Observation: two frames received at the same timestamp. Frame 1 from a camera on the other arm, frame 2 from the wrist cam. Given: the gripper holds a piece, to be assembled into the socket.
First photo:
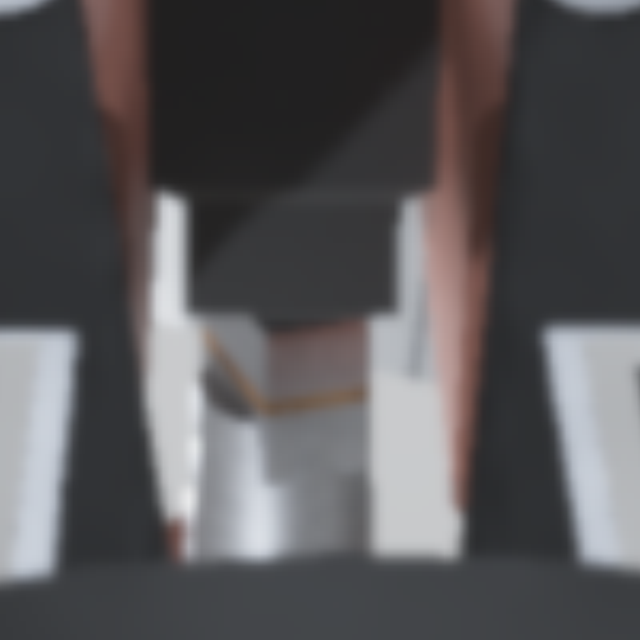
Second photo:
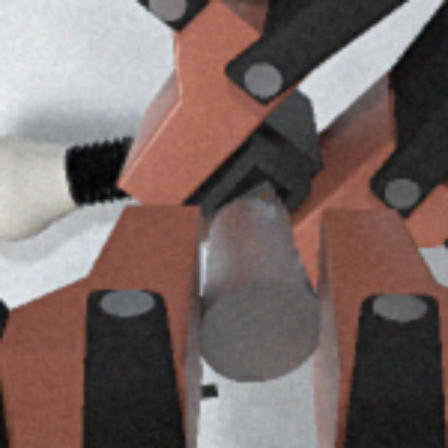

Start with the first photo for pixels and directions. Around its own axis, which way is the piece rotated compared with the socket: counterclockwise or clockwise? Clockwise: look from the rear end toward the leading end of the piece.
Clockwise
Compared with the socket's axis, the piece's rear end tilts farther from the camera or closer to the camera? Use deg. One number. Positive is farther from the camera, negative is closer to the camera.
-4
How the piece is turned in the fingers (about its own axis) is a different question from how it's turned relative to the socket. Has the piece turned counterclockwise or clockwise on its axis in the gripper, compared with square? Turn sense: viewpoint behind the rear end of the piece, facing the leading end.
Counterclockwise
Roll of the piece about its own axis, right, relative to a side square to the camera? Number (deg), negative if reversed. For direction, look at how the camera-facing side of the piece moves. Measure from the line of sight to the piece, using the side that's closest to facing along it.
20
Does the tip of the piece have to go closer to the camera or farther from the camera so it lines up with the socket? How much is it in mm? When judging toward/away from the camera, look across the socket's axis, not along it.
0.0 mm
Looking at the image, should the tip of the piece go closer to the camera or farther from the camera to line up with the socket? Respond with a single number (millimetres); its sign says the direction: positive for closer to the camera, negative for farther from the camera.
0.0
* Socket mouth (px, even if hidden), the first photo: x=289, y=251
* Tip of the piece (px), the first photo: x=283, y=291
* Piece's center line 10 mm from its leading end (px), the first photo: x=282, y=459
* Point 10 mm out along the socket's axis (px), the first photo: x=288, y=416
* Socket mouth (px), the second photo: x=247, y=209
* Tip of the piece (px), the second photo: x=245, y=215
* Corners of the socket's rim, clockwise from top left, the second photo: x=255, y=166, x=291, y=194, x=239, y=249, x=203, y=223
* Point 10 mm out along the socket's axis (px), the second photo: x=247, y=243
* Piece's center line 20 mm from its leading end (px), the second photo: x=254, y=282
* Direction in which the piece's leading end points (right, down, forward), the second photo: [-0.07, -0.34, 0.94]
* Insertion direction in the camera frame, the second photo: [-0.02, -0.40, 0.92]
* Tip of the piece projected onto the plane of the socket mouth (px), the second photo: x=245, y=207
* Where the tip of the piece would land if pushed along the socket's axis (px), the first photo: x=284, y=251
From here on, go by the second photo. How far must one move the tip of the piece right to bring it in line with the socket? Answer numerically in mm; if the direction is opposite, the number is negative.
0.2
